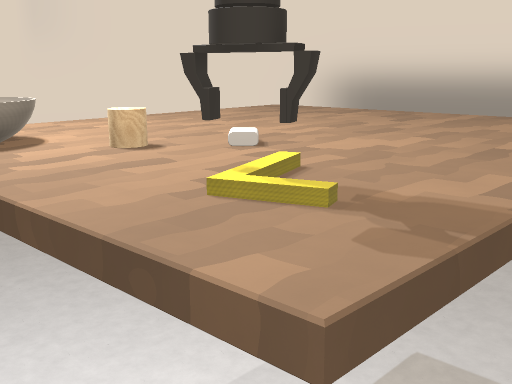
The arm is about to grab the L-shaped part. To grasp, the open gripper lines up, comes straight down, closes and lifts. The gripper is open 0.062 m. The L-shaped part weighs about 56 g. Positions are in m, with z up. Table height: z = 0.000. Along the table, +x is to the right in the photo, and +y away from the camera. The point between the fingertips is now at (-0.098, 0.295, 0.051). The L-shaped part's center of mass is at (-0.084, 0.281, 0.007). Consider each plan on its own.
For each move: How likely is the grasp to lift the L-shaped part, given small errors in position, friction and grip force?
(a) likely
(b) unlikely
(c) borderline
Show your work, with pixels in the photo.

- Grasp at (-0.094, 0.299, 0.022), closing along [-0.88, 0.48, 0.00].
Open fingertips: (223, 152) and (287, 157)
Their height above the table: 0.022 m
Way in: clear.
Between the pads: nothing. They close 0.008 m short of it.
Answer: b

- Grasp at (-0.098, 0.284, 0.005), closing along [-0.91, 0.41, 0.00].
Open fingertips: (216, 175) and (284, 180)
Their height above the table: 0.005 m
Way in: clear.
The fingers overlap it by 0.008 m from their tips.
Width at the pads: 0.021 m
Once gripped, the pads press on it head-on.
Weight: about 56 g
Center of mass: (267, 176), 0.016 m horizontally from the middle of where it's gripped
The pads can hold that.
Answer: a
